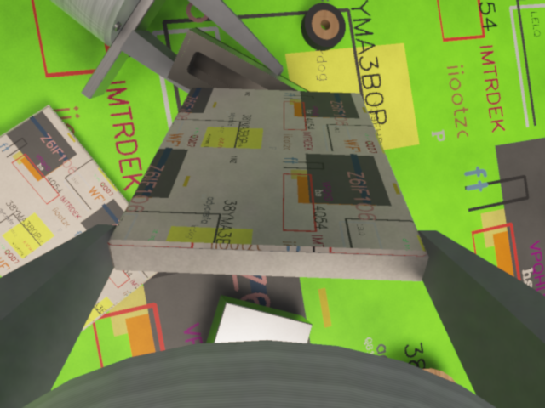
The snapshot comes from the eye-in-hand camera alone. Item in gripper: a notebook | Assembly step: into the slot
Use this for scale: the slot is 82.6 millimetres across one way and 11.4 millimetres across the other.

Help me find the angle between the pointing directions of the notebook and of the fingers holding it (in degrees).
12
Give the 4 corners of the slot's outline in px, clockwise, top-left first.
(195, 49), (340, 129), (328, 148), (185, 71)
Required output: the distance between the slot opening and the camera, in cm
22.5 cm
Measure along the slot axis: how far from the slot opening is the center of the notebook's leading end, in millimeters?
Unclear from nearly end-on: probably 0 to 13 mm. A side view would help.
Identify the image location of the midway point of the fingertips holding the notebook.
(267, 241)
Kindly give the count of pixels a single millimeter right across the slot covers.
2.0
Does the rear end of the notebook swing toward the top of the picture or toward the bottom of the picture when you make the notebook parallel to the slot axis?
up
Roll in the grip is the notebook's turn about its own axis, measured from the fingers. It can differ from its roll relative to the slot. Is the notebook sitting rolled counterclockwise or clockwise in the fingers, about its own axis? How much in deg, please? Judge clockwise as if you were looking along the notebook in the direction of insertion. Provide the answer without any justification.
0°
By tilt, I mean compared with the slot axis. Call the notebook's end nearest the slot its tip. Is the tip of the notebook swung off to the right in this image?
Yes.
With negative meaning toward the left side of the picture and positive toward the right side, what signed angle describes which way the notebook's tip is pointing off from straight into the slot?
+5°
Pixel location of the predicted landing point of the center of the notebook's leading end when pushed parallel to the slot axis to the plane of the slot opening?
(274, 96)
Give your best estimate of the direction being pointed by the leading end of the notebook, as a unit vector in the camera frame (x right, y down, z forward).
[0.02, -0.56, 0.83]
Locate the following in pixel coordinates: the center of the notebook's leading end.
(275, 99)
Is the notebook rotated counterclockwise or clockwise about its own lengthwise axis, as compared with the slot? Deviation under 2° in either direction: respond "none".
counterclockwise
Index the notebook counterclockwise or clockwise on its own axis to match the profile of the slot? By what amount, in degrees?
27° clockwise
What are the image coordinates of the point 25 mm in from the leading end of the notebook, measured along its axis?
(274, 120)
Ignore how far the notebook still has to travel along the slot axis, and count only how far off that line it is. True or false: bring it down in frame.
True
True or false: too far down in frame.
False
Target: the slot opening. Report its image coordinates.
(265, 101)
